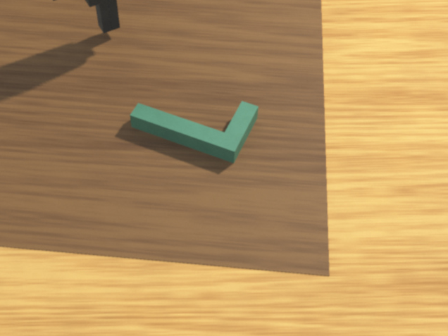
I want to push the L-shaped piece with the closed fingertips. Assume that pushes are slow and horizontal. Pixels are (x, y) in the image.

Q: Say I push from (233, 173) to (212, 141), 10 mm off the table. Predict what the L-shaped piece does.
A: It slides, and turns counterclockwise by about 15° (seen from above).
